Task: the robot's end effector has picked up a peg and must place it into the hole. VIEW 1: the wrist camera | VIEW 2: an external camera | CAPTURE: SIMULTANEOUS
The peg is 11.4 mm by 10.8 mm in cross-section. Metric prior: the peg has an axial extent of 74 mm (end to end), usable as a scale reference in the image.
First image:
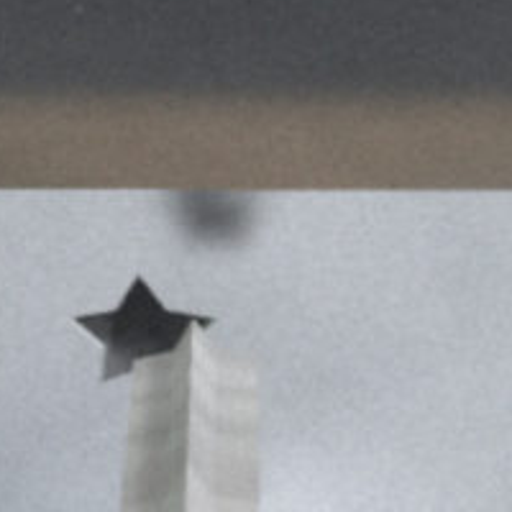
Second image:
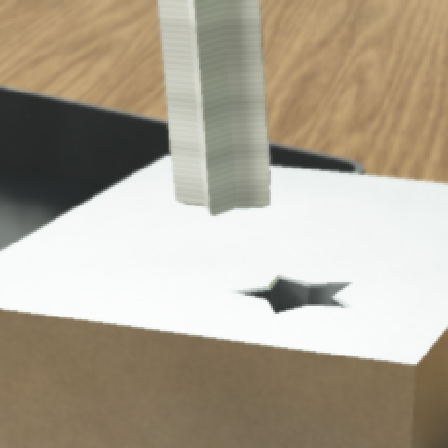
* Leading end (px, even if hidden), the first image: [196, 370]
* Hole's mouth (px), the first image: [142, 338]
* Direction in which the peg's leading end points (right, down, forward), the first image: [-0.05, -0.34, 0.94]
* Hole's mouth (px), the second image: [297, 293]
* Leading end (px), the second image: [228, 202]
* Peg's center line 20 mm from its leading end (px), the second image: [215, 25]
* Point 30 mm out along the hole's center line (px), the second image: [304, 33]
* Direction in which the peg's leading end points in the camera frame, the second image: [0.07, 0.88, 0.46]
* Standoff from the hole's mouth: 11.8 mm
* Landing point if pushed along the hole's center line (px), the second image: [227, 301]
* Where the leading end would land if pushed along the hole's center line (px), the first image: [205, 290]

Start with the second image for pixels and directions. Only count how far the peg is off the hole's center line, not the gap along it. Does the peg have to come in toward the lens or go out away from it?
out

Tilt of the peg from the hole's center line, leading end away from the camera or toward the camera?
Away

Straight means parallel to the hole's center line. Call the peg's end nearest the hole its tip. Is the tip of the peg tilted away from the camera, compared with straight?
Yes

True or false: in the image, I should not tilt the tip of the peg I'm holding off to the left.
False

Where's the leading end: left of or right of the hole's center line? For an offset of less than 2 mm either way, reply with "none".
Left

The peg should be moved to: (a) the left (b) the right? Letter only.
b
